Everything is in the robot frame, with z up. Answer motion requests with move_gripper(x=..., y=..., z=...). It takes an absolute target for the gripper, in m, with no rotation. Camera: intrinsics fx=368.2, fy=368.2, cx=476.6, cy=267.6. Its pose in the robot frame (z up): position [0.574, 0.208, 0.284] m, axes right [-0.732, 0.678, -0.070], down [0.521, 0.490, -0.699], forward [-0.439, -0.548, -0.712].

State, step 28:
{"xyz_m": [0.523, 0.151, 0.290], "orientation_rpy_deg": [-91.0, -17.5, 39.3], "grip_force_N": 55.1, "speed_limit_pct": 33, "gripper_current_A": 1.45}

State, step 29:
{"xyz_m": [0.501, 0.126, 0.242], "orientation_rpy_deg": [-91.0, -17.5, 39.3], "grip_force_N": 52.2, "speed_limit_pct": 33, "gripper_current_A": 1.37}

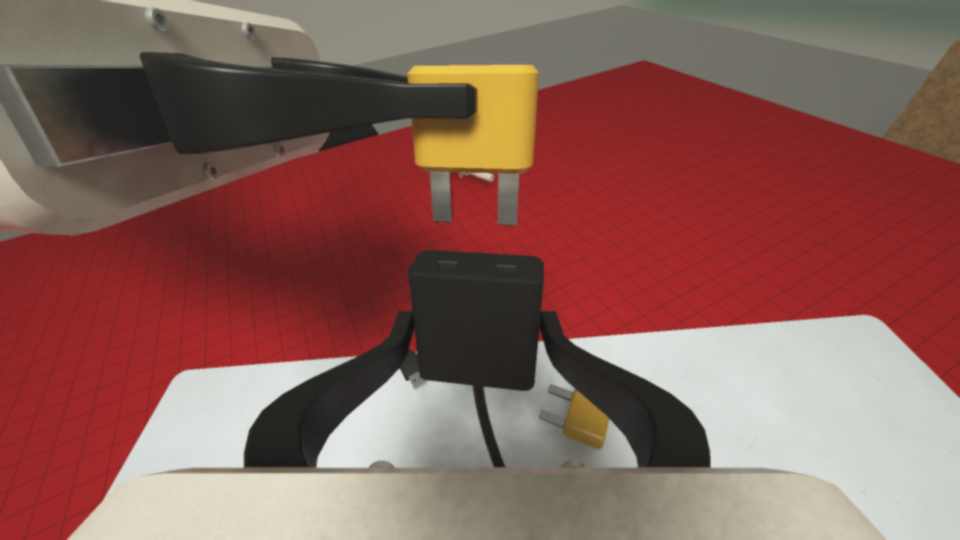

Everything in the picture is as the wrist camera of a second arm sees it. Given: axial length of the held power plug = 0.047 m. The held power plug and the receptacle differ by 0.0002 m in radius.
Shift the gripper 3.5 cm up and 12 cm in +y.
move_gripper(x=0.501, y=0.246, z=0.277)
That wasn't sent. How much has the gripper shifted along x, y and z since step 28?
[-0.022, -0.025, -0.048]
